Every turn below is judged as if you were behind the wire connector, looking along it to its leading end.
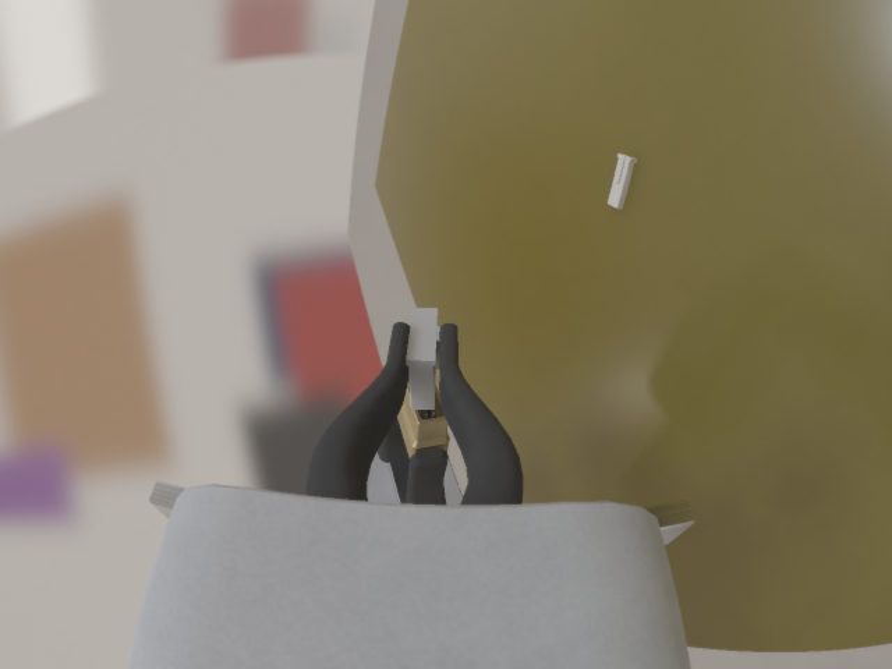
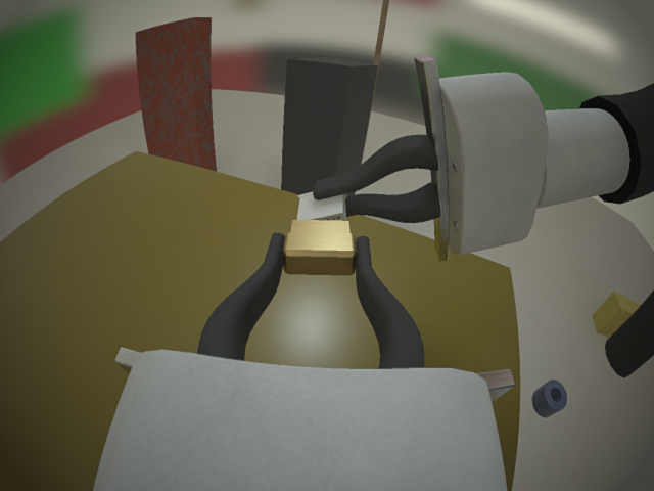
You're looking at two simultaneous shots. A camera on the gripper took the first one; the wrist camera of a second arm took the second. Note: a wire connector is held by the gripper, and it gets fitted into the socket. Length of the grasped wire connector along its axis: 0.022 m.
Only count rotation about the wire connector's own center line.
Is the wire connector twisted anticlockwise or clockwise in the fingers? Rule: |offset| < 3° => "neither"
neither
